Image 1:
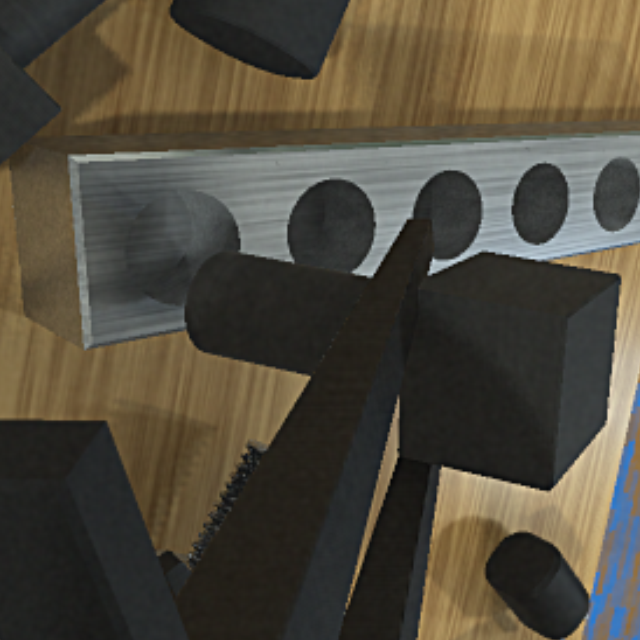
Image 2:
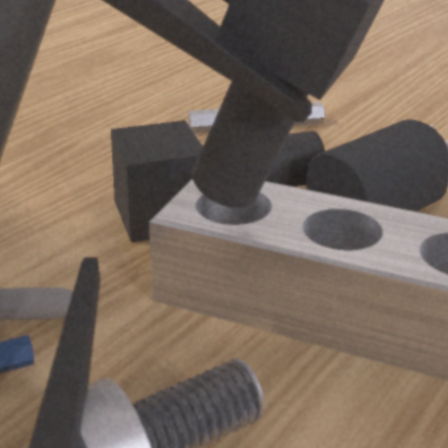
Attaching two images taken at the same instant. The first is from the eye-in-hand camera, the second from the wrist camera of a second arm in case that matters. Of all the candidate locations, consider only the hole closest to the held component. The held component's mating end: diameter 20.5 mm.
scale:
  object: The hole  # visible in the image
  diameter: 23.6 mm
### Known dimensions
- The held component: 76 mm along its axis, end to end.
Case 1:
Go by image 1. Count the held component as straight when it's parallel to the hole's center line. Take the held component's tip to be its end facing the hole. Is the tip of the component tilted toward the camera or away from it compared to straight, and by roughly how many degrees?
Toward the camera, 20.7°
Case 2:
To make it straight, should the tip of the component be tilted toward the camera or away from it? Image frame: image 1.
The tip should be tilted 20.7° away from the camera.
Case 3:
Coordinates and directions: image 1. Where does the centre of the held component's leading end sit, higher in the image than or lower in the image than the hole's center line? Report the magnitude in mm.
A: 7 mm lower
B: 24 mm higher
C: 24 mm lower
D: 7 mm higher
A
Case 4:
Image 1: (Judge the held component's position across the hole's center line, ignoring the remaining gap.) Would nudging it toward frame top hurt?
No
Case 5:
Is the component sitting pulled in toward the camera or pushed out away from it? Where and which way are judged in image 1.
Pushed out away from the camera, 5 mm.
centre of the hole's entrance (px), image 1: (185, 248)
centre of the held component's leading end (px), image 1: (222, 302)
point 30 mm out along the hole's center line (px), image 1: (268, 278)
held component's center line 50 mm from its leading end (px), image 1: (453, 349)
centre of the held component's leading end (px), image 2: (225, 183)
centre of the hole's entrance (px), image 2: (233, 205)
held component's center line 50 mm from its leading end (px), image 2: (290, 42)
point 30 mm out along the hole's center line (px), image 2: (234, 115)
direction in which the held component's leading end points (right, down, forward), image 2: [-0.35, 0.77, 0.53]
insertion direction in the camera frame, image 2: [-0.01, 0.92, 0.40]
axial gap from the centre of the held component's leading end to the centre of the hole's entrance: 12 mm
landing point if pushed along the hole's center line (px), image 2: (224, 218)
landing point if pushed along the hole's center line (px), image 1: (190, 289)
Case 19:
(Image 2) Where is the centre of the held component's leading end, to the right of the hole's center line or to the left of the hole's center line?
left
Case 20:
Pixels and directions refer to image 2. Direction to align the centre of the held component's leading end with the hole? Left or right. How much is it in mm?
right, 3 mm
